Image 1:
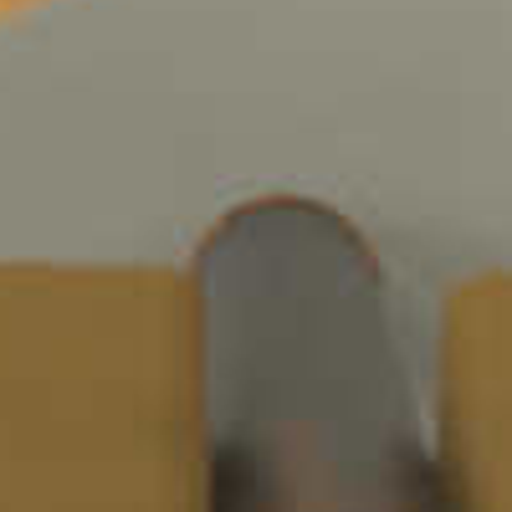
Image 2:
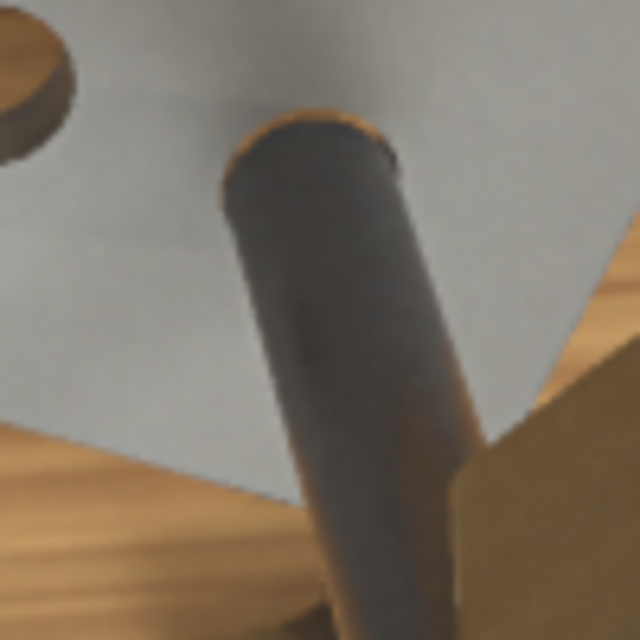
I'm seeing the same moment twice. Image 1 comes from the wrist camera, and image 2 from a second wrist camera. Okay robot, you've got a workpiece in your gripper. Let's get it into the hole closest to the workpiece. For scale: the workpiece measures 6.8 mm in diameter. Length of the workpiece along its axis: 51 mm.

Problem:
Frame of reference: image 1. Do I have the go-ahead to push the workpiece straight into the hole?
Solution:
Yes. It's lined up and straight, so push it straight in.
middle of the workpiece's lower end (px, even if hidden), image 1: [283, 297]
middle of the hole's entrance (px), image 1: [283, 293]
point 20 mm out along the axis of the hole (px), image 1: [303, 402]
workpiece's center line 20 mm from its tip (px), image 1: [302, 407]
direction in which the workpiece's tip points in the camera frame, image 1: [0.03, -0.17, 0.99]
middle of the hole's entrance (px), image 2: [310, 188]
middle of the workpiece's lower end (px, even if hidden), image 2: [309, 188]
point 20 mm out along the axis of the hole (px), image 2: [396, 469]
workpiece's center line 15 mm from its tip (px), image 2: [371, 393]
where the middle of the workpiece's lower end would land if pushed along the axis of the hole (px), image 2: [308, 186]
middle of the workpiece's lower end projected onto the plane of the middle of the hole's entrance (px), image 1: [283, 296]
